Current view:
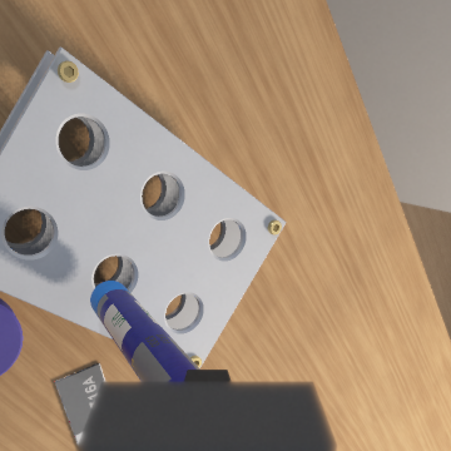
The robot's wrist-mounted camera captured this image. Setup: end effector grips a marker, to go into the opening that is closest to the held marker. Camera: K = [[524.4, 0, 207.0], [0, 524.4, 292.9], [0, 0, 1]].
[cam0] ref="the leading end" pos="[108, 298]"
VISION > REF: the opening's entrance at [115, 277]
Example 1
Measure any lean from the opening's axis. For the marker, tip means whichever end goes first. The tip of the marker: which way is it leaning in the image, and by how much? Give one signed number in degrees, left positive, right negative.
-5°
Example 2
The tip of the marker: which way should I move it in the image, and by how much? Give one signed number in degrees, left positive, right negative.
5°
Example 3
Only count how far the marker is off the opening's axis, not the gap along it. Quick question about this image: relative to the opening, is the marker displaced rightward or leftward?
It's displaced leftward.
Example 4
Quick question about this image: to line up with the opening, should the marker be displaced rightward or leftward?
It should be displaced rightward.
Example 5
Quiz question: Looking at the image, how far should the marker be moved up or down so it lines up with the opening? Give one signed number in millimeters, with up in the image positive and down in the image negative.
+4.6 mm
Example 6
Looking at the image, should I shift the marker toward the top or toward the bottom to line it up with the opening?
Shift it toward the top of the image.
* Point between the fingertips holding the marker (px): [207, 421]
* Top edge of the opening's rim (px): [114, 256]
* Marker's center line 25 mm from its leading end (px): [127, 321]
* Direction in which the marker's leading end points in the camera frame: [-0.41, -0.31, 0.86]
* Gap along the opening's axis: 8.9 mm
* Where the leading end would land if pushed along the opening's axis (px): [101, 291]
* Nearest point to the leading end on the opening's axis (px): [123, 284]
